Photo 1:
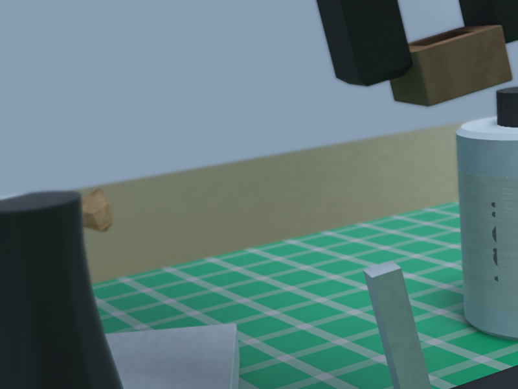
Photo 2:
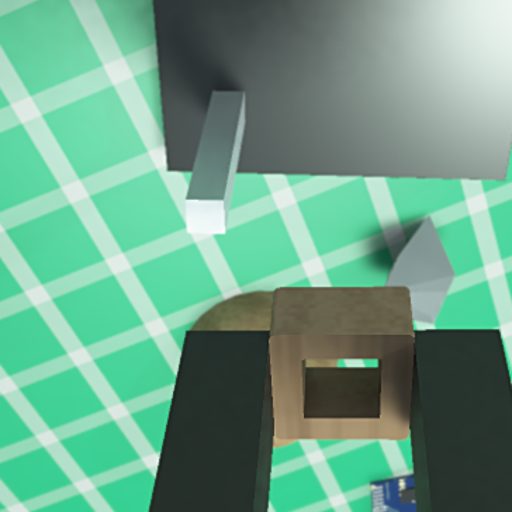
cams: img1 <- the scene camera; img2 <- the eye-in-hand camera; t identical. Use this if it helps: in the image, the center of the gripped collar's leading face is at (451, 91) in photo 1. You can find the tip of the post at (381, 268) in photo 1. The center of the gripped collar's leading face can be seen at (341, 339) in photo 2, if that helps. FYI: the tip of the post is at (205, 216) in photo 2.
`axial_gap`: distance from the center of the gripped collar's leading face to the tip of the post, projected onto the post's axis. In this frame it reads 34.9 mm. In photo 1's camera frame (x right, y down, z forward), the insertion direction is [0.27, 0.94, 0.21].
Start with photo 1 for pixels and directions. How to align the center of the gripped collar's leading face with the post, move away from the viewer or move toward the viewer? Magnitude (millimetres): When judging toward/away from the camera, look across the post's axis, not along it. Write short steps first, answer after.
Photo 1: leading end at (451, 91), post at (381, 268)
Photo 2: leading end at (341, 339), post at (205, 216)
Let g be the gap along the axis, d the offset away from photo 1's camera, and s the offset to the right in photo 1
s ≈ 24.7 mm
In photo 1 it looks 34.7 mm out along the axis: 0.95 g + 0.31 d - 0.02 s = 34.7
In photo 2 it looks 14.0 mm out along the axis: 0.53 g - 0.85 d + 0.05 s = 14.0
Solving: g = 34.9 mm, d = 6.7 mm
Final answer: Toward, 6.7 mm
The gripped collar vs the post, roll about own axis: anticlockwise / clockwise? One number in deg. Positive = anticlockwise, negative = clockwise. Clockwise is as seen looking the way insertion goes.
3
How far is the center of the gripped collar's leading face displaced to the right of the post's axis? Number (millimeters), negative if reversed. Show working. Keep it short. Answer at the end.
Leading end at (451, 91), post at (381, 268)
Gap along the axis ≈ 34.9 mm
Pushed straight on, it lands at (485, 236)
Its miss has a component of 108.3 px to the right
Scale that way ≈ 4.39 px/mm
Offset = 108.3 / 4.39 = 24.7 mm
Final answer: 24.7
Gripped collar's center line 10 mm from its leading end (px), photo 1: (441, 47)
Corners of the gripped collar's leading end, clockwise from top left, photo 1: (393, 101), (473, 76), (515, 80), (427, 107)
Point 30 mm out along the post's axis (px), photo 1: (349, 144)
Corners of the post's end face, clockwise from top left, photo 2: (185, 199), (223, 200), (225, 233), (187, 232)
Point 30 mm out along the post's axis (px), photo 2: (184, 312)
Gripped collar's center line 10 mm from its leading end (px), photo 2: (341, 380)
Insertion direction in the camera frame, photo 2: [0.04, -0.63, 0.78]
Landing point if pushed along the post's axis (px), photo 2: (341, 224)
